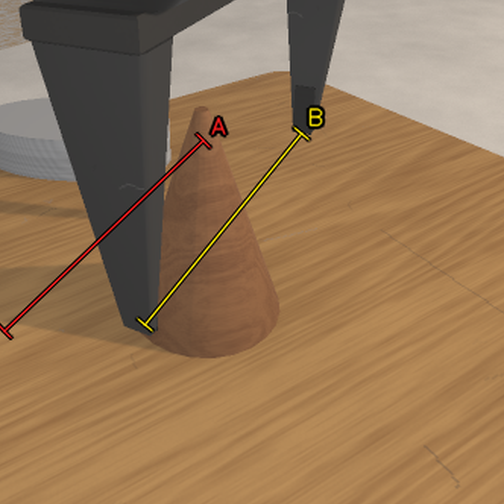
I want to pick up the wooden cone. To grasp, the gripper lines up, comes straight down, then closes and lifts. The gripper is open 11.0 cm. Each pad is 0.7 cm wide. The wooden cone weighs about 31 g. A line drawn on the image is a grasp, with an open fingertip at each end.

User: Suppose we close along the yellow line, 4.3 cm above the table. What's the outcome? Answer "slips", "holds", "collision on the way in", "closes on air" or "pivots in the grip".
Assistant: slips
